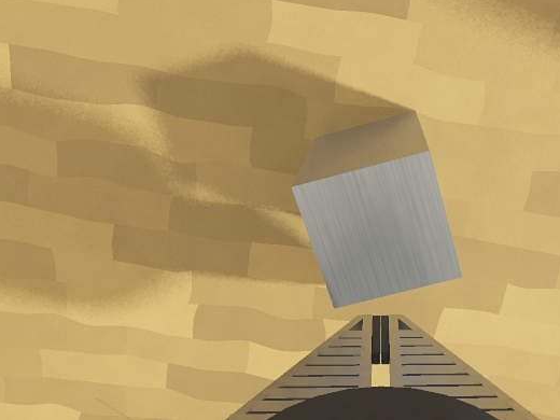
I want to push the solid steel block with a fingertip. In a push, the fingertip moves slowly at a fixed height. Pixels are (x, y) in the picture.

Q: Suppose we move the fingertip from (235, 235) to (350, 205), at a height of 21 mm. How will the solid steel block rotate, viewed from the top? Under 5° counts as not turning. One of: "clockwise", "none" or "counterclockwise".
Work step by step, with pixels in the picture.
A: In the picture, it goes mostly right.
The center of mass is at (379, 198).
The push's line passes through the center of mass.
Pushing right, through the center of mass, slides it with almost no turn.
Answer: none
